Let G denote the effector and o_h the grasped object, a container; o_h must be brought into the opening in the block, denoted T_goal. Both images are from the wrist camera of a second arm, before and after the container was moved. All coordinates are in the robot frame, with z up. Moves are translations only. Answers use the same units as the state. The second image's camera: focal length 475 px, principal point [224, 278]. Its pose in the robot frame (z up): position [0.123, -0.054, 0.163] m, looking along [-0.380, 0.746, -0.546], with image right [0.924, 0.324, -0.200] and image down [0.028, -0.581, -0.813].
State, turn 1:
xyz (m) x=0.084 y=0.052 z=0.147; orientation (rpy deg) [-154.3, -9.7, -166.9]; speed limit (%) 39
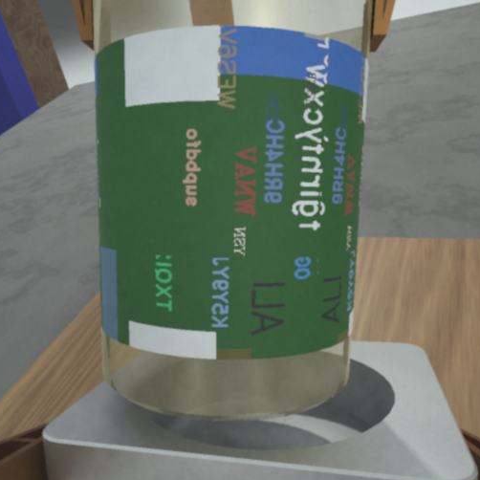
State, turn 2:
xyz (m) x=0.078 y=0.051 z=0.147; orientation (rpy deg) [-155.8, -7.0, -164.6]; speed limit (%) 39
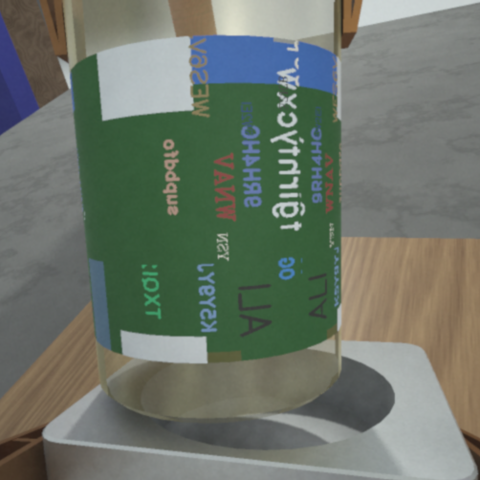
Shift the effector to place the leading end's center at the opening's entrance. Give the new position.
x=0.089 y=0.051 z=0.144
